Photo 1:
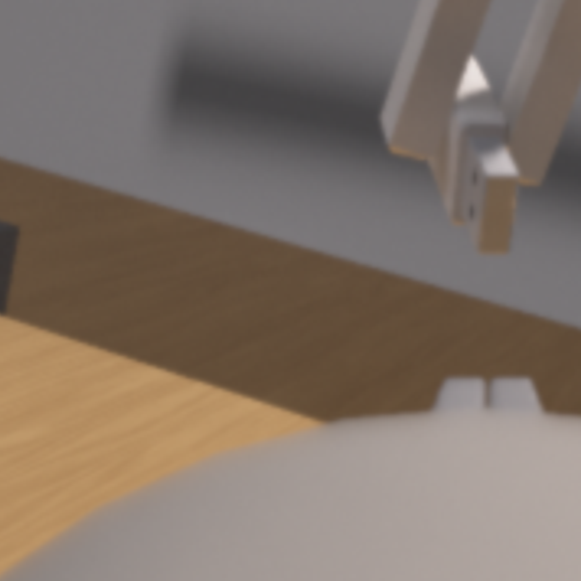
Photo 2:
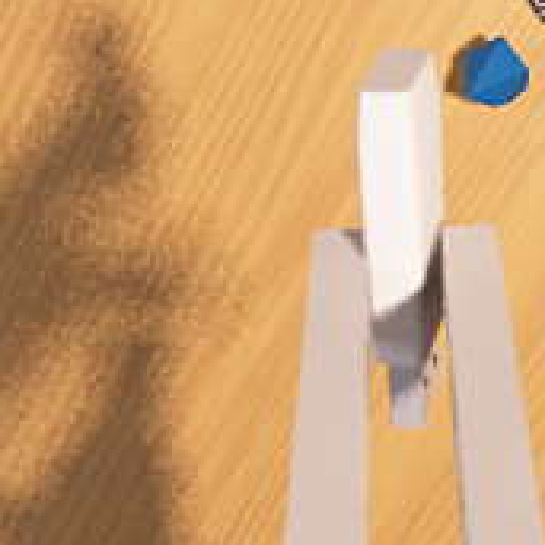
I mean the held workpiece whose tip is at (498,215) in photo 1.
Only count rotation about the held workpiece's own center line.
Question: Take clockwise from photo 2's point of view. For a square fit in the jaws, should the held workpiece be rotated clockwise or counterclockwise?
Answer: Counterclockwise
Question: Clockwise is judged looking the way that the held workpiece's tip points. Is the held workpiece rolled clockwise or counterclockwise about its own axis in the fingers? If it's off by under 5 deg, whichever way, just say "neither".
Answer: Clockwise
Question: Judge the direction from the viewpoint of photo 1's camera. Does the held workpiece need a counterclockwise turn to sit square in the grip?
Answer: No
